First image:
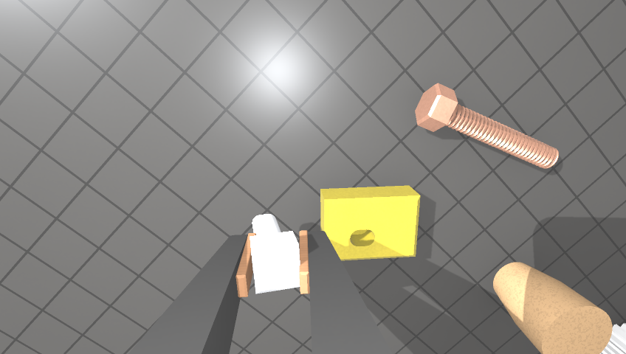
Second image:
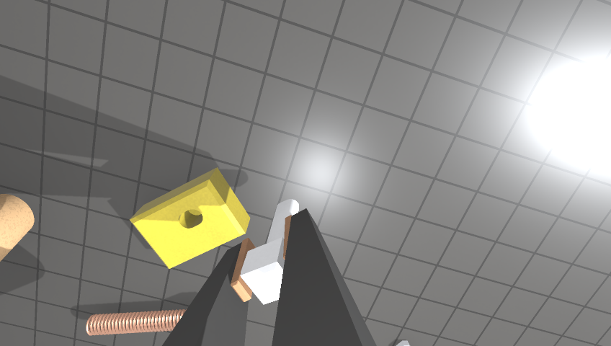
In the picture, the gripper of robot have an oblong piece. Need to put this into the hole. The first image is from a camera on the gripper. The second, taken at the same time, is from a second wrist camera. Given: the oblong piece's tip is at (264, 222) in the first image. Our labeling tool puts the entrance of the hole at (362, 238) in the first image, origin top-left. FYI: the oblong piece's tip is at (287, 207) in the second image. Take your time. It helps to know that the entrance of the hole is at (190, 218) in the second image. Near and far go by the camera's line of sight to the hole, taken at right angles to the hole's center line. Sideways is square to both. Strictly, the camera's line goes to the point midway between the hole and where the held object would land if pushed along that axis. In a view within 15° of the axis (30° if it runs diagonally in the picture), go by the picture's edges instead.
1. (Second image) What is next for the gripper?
Swing the oblong piece's rear end 8.1° closer to the camera, pivoting on its tip. Shift the oblong piece 27.5 mm left and 18.6 mm farther from the camera. Then slide it straight in.
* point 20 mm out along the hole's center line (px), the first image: (378, 269)
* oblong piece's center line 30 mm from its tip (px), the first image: (276, 265)
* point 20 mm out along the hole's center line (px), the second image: (168, 254)
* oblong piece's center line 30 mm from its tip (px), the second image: (271, 278)
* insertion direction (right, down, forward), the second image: [0.01, -0.37, 0.93]
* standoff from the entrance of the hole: 4.3 mm
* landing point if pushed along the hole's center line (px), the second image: (288, 201)
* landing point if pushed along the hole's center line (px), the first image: (264, 216)
